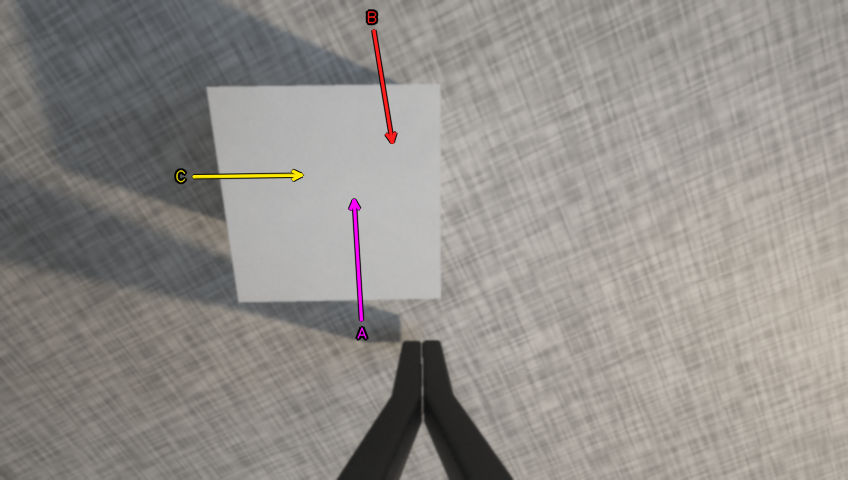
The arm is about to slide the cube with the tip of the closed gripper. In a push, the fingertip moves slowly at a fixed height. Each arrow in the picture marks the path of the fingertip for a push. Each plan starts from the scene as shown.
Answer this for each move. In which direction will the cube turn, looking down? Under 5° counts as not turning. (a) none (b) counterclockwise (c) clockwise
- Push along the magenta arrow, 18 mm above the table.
a
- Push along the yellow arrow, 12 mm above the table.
a
